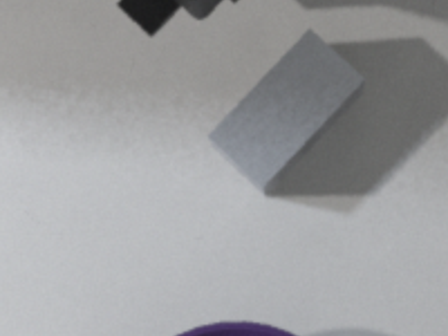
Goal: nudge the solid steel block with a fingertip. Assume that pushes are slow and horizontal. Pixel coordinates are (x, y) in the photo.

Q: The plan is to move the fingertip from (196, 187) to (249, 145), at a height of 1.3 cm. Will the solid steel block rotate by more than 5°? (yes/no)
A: no
